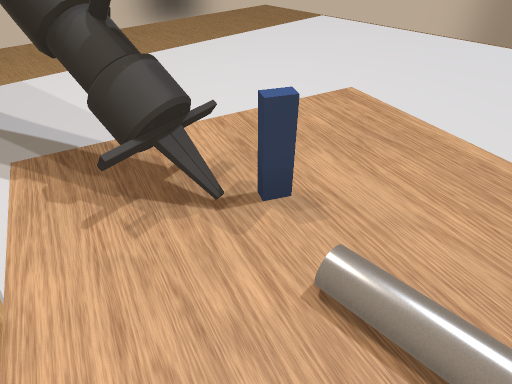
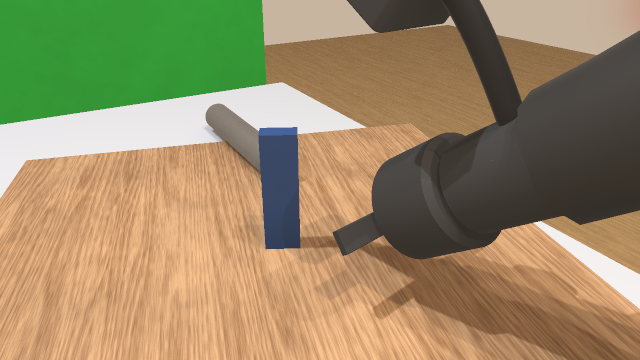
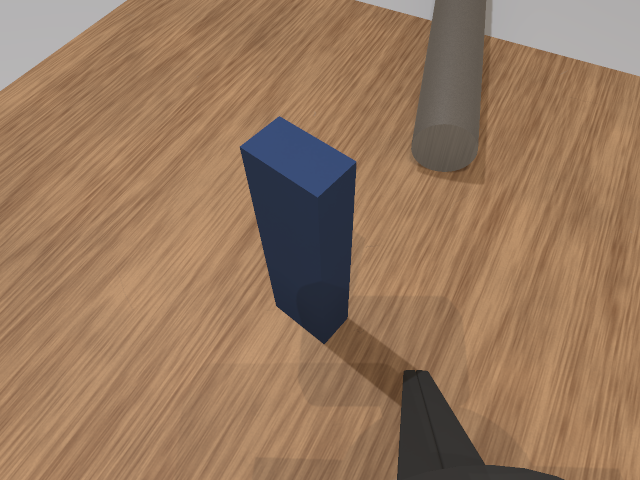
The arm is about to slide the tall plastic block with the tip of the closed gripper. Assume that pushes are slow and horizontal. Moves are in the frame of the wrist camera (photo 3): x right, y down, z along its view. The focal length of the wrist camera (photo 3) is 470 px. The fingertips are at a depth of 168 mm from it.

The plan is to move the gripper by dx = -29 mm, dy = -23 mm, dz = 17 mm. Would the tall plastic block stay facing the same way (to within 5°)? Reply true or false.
false
